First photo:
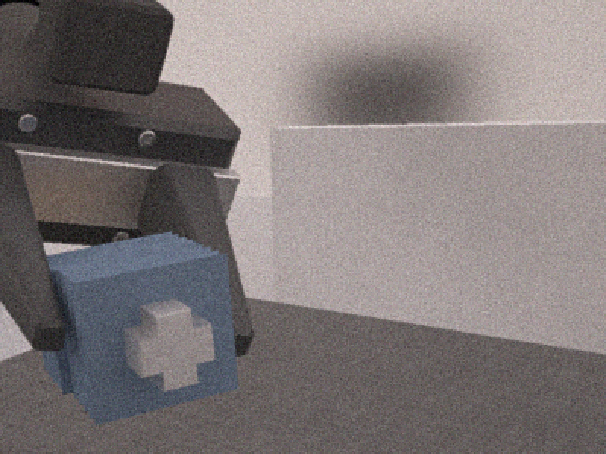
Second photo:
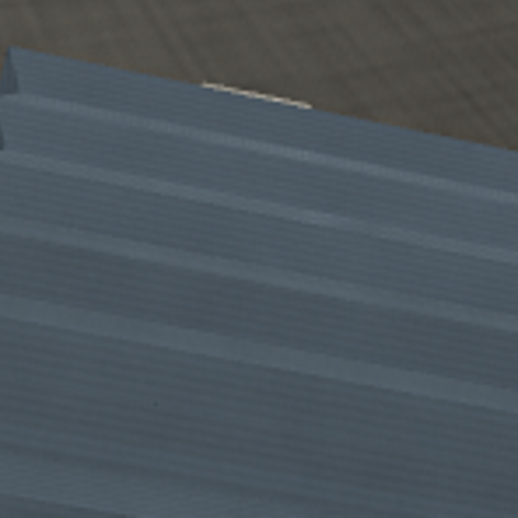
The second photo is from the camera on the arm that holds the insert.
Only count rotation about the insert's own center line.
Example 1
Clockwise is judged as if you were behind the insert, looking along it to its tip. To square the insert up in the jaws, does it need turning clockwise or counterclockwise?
counterclockwise

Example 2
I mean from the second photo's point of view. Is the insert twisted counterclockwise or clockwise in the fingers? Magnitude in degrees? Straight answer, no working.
15° clockwise

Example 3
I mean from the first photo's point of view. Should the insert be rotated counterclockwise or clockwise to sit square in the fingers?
clockwise
